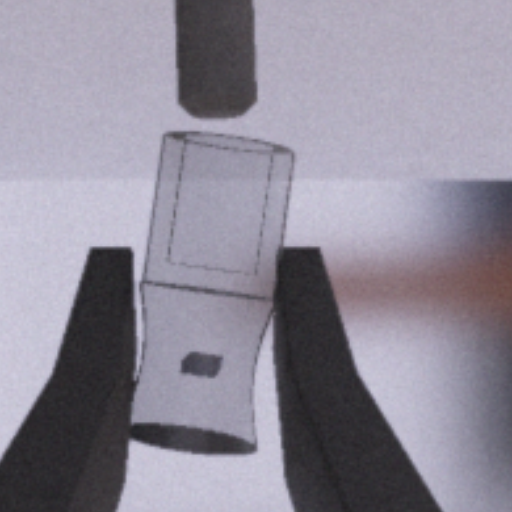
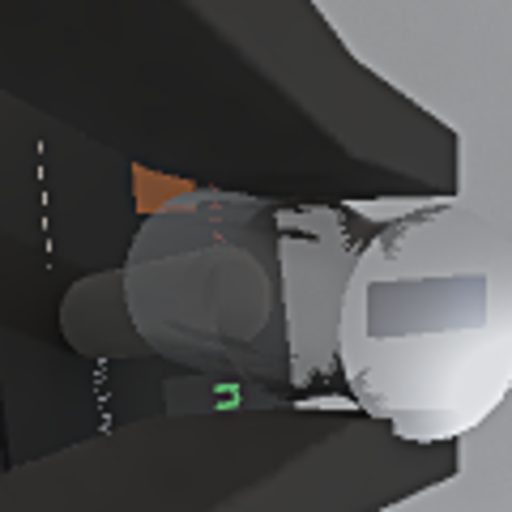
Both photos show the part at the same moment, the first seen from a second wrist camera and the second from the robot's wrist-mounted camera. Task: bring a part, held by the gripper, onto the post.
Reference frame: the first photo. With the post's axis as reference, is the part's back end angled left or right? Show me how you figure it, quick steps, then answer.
Leading end at [229, 142]
30 mm back along its center line: [201, 342]
If it were straight, that would be at [236, 345]
The difference has a component of 34.9 px left
At about 6.78 px/mm, that's 34.9 / 6.78 = 5.1 mm
Its back end leans asin(5.1 / 30) = 10° that way, so its leading end points right
So: left
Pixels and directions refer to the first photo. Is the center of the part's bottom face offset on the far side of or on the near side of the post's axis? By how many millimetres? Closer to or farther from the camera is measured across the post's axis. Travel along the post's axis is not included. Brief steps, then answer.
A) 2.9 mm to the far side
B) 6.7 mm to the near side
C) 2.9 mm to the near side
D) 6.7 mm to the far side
The first photo: leading end at [229, 142], post at [217, 114]
The second photo: leading end at [202, 278], post at [234, 295]
Let g be the gap along the axis, d the offset away from the first photo's camera, and s the offset to the right in the first photo
s ≈ 1.6 mm
In the first photo it looks 4.2 mm out along the axis: 0.98 g + 0.18 d = 4.2
In the second photo it looks -3.2 mm out along the axis: 0.46 g + 0.88 d + 0.12 s = -3.2
Solving: g = 5.5 mm, d = -6.7 mm
So: B
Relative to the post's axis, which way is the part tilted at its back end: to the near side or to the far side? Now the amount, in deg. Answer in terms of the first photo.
2° to the far side
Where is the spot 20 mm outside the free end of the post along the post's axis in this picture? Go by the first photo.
[222, 242]
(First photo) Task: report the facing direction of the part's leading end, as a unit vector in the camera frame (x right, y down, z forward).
[0.14, -0.99, 0.04]
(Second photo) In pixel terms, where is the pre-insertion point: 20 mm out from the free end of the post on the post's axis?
[318, 282]
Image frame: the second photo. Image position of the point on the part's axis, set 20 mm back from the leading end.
[294, 295]
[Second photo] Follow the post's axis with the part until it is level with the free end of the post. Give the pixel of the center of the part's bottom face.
[182, 281]
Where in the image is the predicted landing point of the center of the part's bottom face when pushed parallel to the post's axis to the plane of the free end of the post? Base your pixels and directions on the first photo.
[227, 106]
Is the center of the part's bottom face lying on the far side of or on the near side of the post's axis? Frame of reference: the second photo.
near side
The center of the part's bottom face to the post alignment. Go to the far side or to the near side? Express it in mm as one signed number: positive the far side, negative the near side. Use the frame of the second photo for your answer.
6.5
